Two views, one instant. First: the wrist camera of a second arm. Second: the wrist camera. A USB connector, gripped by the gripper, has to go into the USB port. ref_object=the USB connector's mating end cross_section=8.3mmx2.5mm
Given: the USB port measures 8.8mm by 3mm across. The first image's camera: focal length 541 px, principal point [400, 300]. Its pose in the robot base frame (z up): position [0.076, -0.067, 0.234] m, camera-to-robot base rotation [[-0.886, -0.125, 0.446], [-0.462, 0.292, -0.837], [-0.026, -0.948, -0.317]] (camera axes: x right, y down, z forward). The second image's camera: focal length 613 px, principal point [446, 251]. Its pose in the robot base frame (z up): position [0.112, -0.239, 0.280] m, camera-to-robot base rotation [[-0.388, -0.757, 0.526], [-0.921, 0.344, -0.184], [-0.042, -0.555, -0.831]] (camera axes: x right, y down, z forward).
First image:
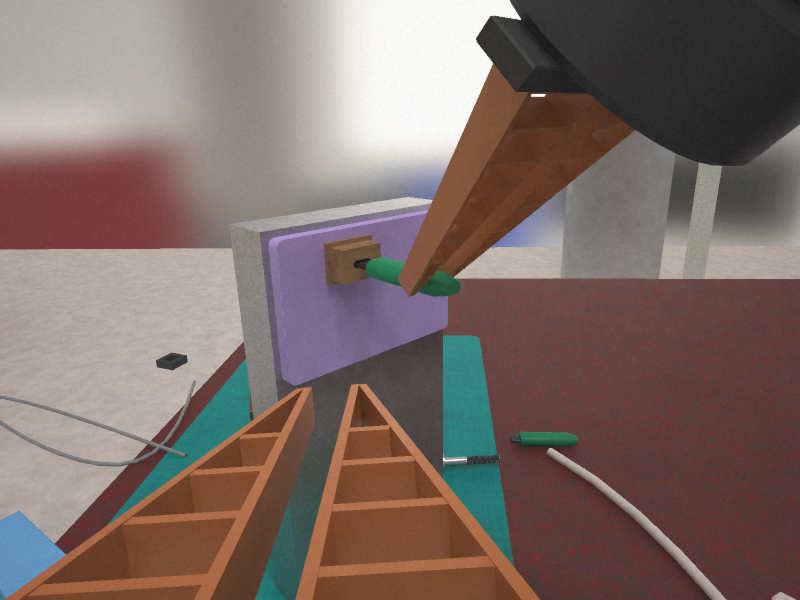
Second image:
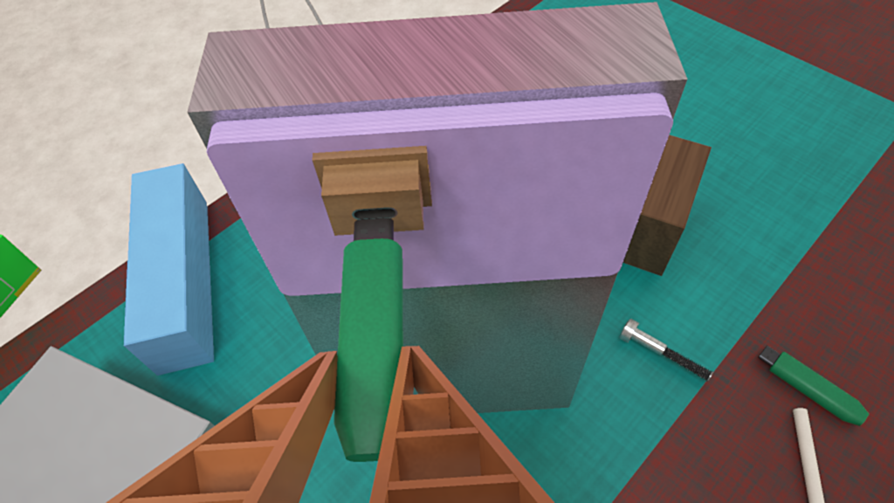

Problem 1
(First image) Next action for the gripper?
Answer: It's lined up and straight, so guide it straight in.
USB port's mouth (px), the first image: [362, 263]
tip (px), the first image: [365, 264]
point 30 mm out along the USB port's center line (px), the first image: [412, 276]
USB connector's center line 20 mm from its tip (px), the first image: [398, 273]
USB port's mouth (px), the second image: [374, 213]
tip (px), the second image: [374, 221]
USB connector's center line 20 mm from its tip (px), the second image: [371, 305]
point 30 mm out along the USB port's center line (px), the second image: [372, 343]
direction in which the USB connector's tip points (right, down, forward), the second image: [-0.05, -0.83, 0.55]
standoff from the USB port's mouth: 2 mm
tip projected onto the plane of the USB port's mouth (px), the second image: [374, 213]
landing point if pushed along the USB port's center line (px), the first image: [362, 263]
